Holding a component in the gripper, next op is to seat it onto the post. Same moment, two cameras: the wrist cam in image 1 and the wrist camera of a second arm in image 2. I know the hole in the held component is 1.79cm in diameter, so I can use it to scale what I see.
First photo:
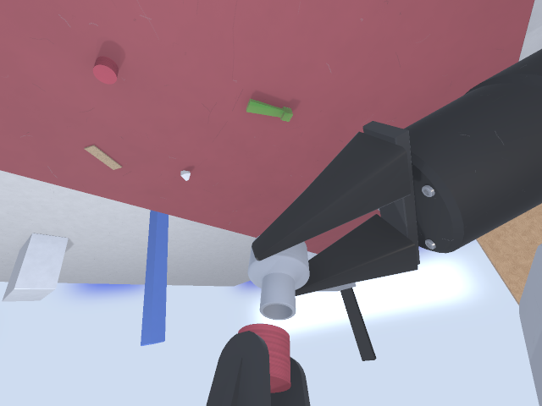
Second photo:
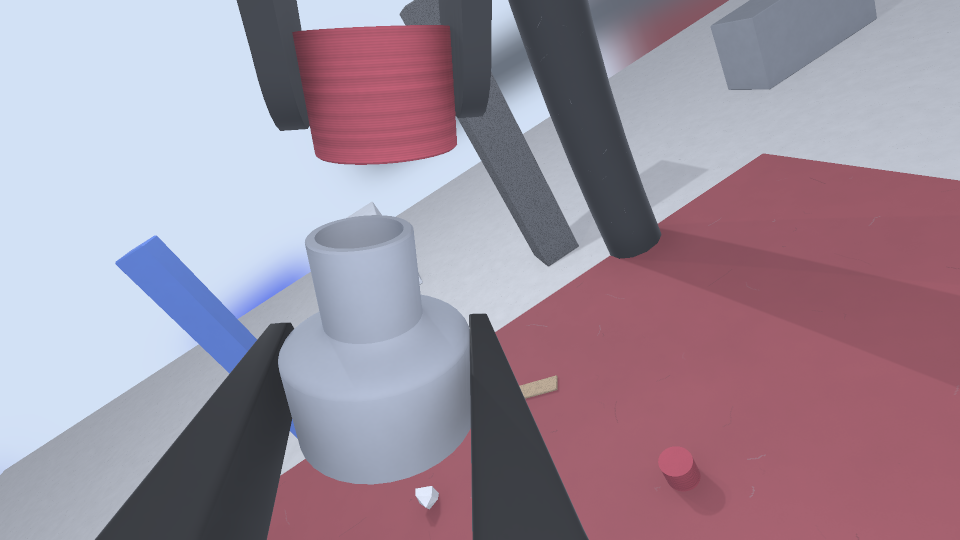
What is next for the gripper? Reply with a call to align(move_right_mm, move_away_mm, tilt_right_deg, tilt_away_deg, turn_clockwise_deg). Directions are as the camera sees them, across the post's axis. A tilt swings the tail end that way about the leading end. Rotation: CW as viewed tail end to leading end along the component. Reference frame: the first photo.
align(5.4, 3.1, 0, 0, 0)
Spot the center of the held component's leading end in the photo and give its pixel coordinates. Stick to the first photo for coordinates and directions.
[263, 335]
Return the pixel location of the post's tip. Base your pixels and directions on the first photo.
[277, 311]
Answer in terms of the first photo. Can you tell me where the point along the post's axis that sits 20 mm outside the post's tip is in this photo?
[276, 364]
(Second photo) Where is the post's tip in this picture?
[359, 231]
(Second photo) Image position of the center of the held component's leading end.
[387, 149]
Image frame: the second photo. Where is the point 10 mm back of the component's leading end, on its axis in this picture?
[378, 75]
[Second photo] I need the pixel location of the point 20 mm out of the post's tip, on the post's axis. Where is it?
[337, 89]
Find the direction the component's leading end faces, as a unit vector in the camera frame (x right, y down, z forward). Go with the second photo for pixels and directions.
[0.04, 0.90, 0.43]
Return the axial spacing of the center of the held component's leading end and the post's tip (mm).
11
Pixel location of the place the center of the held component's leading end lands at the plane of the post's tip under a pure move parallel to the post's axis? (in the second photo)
[396, 222]
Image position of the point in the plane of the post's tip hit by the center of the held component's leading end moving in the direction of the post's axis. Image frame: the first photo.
[265, 307]
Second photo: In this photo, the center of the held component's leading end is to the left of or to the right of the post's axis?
right
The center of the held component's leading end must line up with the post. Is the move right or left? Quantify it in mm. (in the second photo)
6 mm left
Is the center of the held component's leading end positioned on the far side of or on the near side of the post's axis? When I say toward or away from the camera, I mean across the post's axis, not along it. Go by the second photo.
far side
